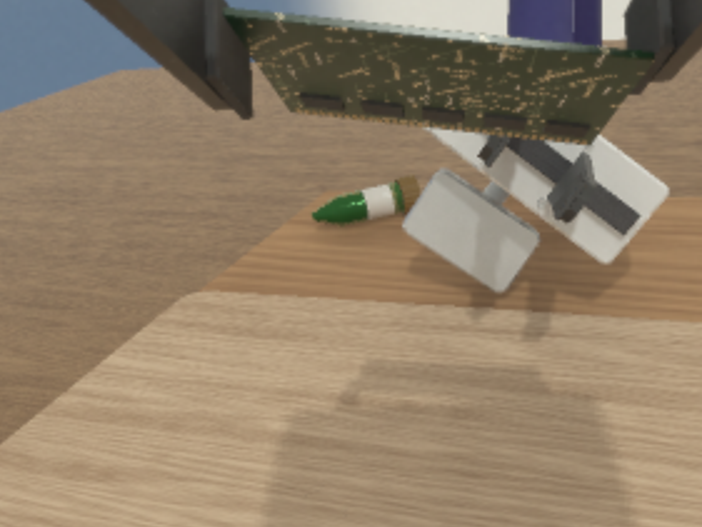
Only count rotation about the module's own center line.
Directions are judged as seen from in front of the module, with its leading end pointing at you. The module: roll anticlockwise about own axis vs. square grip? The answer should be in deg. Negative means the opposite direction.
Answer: 10

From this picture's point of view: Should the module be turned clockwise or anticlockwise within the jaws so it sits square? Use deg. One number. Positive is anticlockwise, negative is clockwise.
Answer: 10

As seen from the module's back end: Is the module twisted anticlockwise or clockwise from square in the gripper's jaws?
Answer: clockwise
